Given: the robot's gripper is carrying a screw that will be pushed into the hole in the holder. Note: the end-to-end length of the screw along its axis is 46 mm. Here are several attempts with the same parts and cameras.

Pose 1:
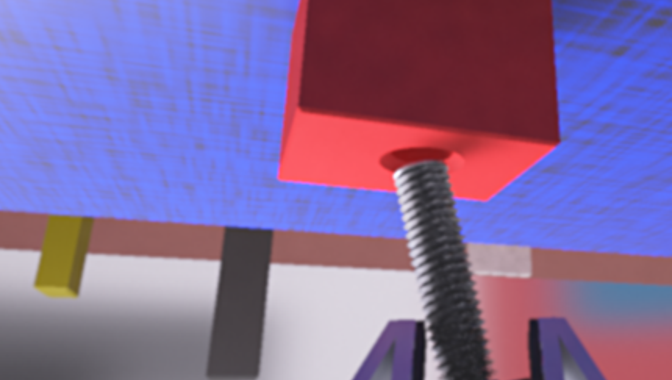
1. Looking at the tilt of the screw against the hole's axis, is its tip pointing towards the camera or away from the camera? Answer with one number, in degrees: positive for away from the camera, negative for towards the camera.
1
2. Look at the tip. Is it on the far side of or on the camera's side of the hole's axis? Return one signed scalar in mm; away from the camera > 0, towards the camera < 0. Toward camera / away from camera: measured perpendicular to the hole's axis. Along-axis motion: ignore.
-1.8
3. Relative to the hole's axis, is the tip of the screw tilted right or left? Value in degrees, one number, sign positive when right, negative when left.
-13

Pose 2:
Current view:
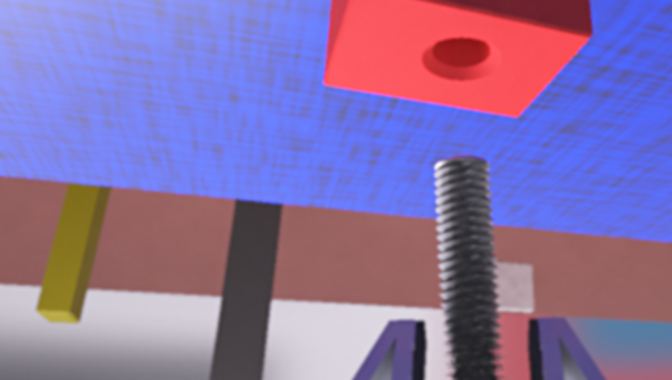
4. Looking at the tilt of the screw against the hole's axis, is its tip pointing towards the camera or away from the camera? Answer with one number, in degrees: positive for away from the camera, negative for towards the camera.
-5
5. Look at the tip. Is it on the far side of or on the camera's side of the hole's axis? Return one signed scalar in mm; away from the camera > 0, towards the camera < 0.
-1.8
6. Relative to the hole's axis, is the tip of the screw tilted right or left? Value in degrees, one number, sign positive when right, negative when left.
-3

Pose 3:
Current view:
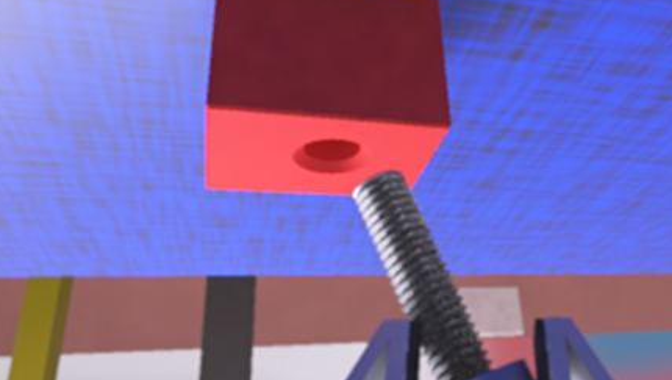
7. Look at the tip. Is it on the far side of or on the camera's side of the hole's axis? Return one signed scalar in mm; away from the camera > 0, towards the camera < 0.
-12.2
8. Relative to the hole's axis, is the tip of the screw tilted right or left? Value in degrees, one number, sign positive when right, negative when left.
-20

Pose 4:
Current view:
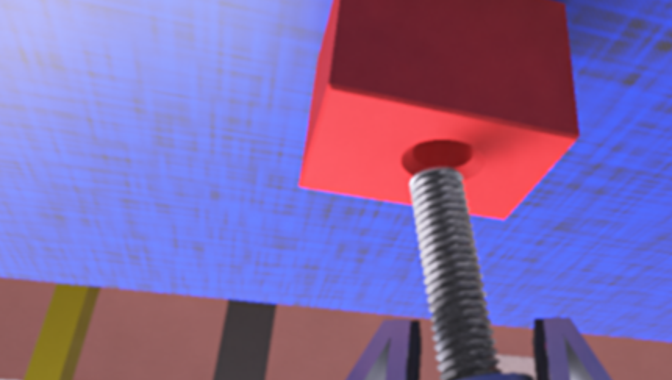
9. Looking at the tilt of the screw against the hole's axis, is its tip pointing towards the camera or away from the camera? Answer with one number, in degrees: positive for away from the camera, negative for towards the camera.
0
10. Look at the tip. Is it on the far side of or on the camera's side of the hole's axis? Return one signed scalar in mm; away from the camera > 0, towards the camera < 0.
2.0
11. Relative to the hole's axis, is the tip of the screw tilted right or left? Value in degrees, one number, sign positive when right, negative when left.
-10

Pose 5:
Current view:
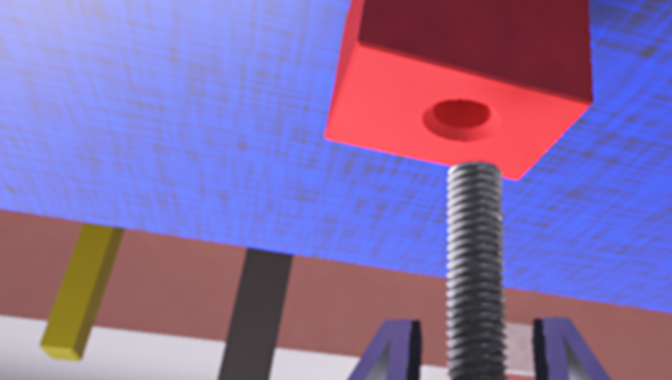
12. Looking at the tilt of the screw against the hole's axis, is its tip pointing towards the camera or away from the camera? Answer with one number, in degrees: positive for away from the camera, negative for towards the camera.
-2
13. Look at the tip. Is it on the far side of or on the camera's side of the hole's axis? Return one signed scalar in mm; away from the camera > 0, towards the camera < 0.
-2.2
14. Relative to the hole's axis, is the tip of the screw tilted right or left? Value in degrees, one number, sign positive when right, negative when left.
-3

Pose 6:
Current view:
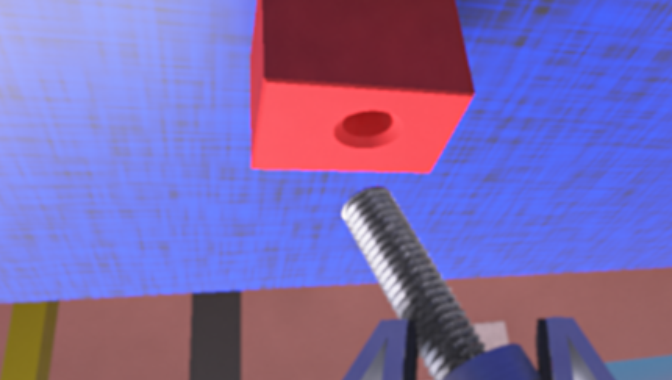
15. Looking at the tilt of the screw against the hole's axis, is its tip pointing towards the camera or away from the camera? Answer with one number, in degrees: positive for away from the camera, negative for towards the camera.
9
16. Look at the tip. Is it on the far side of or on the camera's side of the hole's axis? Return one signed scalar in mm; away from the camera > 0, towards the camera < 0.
-14.7
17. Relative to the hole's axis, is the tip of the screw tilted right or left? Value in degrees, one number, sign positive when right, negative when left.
-20

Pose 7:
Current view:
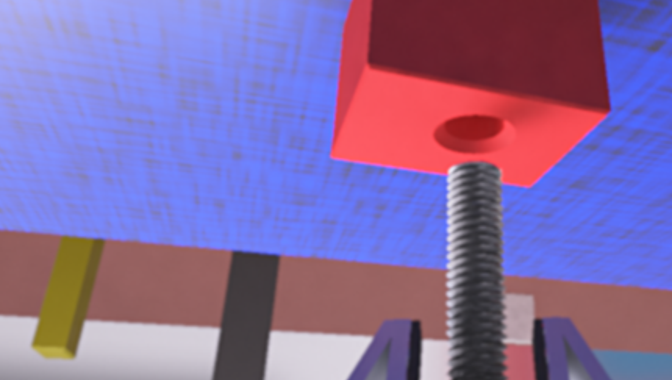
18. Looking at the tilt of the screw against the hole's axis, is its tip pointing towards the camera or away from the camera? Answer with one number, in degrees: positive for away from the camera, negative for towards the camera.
0
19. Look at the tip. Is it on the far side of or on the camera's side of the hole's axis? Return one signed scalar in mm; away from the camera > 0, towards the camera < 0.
0.0
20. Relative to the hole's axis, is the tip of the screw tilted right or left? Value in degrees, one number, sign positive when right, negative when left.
0

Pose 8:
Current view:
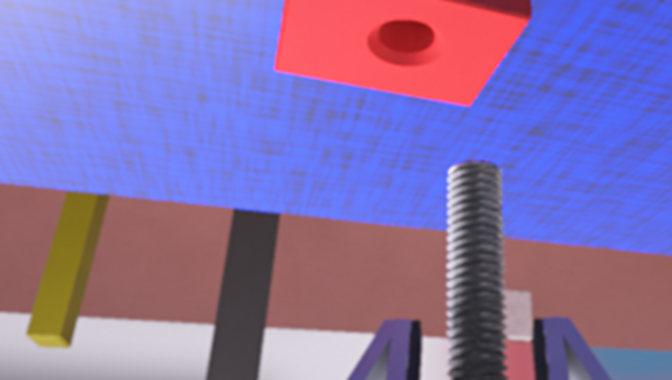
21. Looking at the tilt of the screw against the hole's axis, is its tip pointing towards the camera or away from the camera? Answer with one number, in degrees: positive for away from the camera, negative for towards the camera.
0
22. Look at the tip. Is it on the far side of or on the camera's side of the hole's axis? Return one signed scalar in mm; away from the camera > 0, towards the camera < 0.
1.1
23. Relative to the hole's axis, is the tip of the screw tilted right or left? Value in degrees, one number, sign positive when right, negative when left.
0
